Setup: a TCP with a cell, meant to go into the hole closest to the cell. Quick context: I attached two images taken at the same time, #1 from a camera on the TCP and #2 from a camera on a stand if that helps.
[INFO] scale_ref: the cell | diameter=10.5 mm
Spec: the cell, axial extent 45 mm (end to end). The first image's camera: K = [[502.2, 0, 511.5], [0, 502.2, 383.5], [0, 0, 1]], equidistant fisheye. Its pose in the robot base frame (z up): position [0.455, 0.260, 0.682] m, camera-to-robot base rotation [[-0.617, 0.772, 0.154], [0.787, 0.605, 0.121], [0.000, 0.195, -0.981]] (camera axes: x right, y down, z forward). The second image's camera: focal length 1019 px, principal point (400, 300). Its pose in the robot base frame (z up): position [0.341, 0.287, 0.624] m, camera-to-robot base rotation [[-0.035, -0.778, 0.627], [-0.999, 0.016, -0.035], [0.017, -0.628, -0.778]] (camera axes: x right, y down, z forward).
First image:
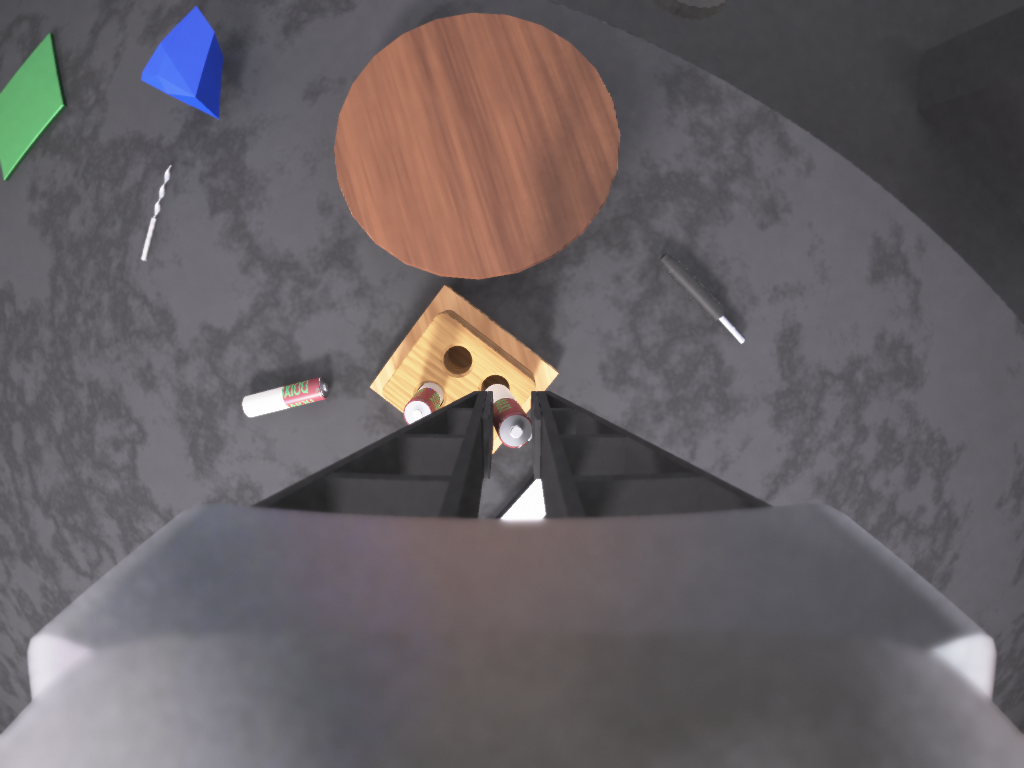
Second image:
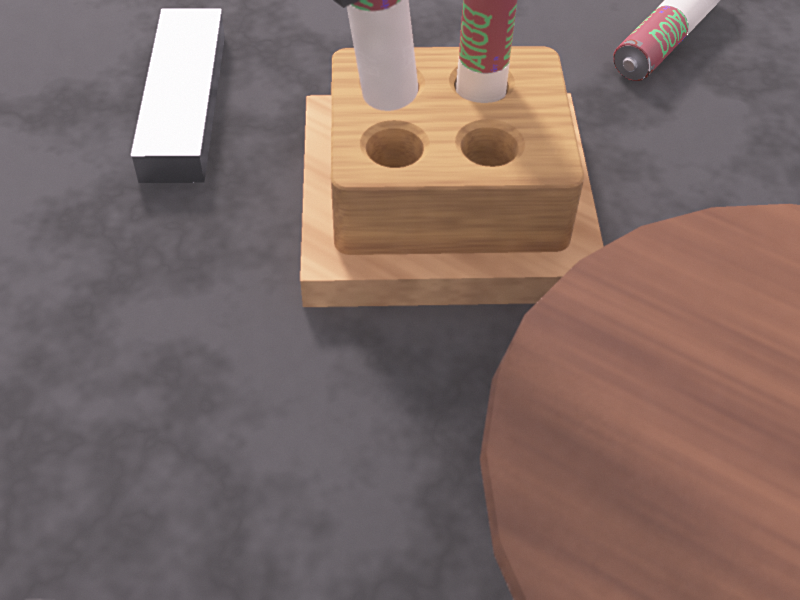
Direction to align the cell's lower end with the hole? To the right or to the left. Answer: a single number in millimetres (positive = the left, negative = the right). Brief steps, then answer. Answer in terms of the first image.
Tip at (497, 397), hole at (495, 389)
Gap along the axis ≈ 13.4 mm
Pushed straight in, it lands at (498, 390)
Its miss has a component of 2.8 px to the right
Scale that way ≈ 2.52 px/mm
Offset = 2.8 / 2.52 = 1.1 mm
So: 1.1
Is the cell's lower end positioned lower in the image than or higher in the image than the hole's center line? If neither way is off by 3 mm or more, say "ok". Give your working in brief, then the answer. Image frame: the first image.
Tip at (497, 397), hole at (495, 389)
Gap along the axis ≈ 13.4 mm
Pushed straight in, it lands at (498, 390)
Its miss has a component of 0.6 px toward the bottom of the picture
Scale that way ≈ 2.47 px/mm
Offset = 0.6 / 2.47 = 0.2 mm
So: ok
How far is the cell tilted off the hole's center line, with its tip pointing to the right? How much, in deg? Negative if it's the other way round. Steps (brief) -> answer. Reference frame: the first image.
Tip at (497, 397)
30 mm back along its center line: (508, 418)
If it were straight, that would be at (494, 418)
The difference has a component of 14.5 px to the right
At about 3.2 px/mm, that's 14.5 / 3.2 = 4.5 mm
Its back end leans asin(4.5 / 30) = 9° that way, so its tip points to the left
So: -9
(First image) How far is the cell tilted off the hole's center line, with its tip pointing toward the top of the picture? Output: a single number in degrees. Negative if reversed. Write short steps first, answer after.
Tip at (497, 397)
30 mm back along its center line: (508, 418)
If it were straight, that would be at (494, 418)
The difference has a component of 0.3 px toward the top of the picture
At about 3.08 px/mm, that's 0.3 / 3.08 = 0.1 mm
Its back end leans asin(0.1 / 30) = 0° that way
So: 0
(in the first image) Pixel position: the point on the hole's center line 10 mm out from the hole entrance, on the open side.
(494, 395)
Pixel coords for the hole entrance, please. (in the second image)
(394, 143)
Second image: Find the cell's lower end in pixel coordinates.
(390, 91)
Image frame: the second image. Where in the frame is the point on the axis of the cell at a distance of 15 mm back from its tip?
(381, 30)
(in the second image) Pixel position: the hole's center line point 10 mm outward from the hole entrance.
(395, 104)
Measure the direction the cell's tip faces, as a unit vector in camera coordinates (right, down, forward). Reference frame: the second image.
[0.10, 0.54, 0.83]
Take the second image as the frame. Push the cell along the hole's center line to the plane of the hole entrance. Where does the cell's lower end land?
(389, 145)
